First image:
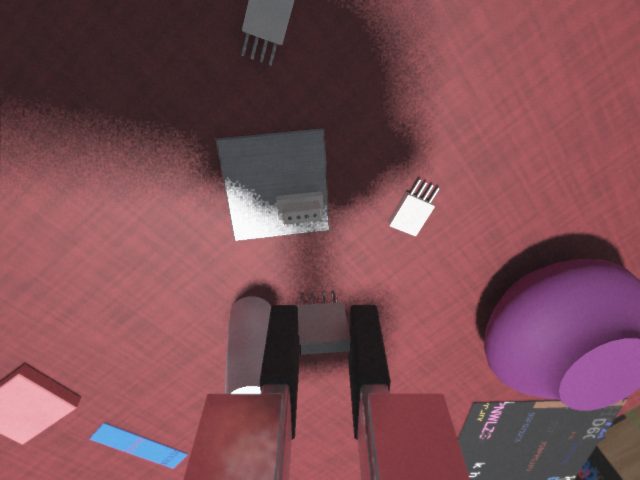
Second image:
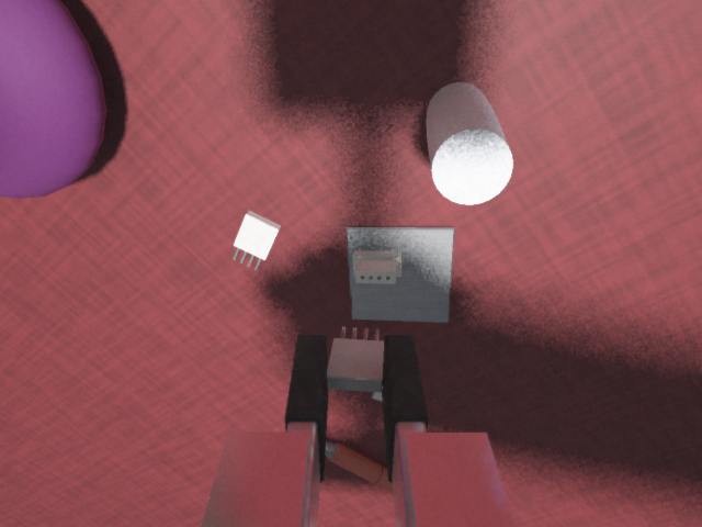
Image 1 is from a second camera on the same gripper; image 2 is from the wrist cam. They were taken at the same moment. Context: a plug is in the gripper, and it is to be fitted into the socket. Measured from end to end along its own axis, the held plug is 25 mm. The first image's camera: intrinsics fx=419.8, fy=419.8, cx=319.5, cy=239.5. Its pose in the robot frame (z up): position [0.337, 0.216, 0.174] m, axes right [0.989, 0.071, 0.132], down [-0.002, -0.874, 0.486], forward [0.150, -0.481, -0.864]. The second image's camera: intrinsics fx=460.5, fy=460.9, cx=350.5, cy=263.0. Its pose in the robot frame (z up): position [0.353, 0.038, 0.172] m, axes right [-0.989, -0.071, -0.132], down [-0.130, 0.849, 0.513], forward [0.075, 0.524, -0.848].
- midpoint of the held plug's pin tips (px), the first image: [317, 292]
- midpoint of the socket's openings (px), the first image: [302, 217]
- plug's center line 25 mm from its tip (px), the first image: [325, 347]
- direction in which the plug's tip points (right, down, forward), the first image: [-0.09, -0.54, 0.84]
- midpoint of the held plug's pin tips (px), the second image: [360, 329]
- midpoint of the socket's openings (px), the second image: [375, 278]
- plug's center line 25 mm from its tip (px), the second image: [353, 384]
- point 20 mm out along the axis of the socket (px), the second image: [370, 307]
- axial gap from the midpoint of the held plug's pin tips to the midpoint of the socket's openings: 42.7 mm
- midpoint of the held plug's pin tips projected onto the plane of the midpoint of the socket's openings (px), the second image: [373, 260]
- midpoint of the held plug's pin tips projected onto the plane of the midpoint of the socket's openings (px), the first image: [305, 233]
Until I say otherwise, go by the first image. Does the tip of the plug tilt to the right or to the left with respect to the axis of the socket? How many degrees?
right, 3°
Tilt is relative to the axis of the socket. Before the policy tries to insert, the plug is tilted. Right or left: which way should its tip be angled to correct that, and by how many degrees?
Left, 3 degrees
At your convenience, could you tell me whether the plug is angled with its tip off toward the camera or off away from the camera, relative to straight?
Toward
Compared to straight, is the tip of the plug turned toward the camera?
Yes
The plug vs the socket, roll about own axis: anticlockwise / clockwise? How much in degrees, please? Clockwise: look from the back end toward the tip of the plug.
clockwise, 3°
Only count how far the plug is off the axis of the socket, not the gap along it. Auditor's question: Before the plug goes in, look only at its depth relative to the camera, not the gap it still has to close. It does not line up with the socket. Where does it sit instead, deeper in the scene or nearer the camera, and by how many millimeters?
Deeper in the scene, 8.1 mm
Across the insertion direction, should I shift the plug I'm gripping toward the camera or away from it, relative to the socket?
I should shift it toward the camera.
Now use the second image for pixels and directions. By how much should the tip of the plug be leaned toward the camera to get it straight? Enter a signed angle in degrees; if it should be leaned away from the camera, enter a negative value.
4°
